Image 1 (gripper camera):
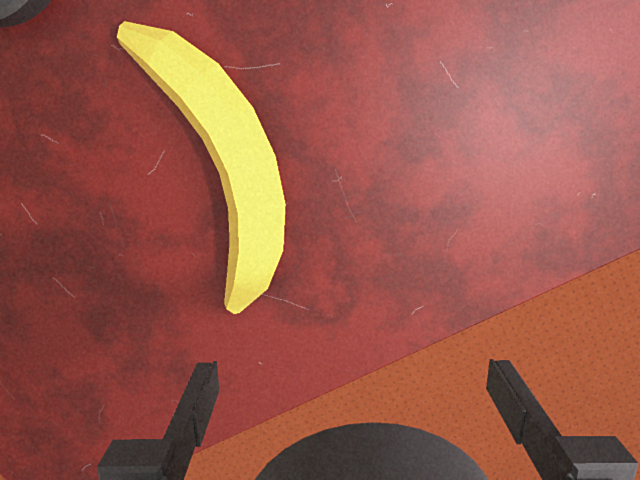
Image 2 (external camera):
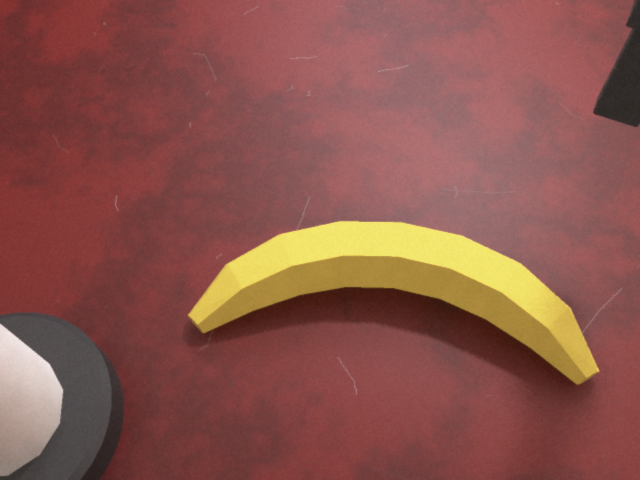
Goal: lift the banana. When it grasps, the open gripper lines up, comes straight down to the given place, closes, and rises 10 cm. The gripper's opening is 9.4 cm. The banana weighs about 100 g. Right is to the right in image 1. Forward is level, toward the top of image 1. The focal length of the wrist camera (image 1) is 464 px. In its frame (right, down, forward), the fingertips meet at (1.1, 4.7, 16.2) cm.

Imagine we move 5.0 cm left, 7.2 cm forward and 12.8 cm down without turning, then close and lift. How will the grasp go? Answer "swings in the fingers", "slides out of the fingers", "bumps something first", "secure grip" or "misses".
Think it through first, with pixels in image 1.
Open fingertips: (169, 133) and (336, 131)
Their height above the table: 1.2 cm
Way in: clear.
The fingers overlap it by 1.8 cm from their tips.
Width at the pads: 3.8 cm
Once gripped, the pads press on it head-on.
Weight: about 100 g
Center of mass: (230, 169), 2.1 cm horizontally from the middle of where it's gripped
The pads can hold that.
Answer: secure grip

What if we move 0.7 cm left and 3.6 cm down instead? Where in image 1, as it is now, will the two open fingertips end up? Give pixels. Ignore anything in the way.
(219, 326) and (442, 324)

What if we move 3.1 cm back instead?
(224, 447) and (478, 445)
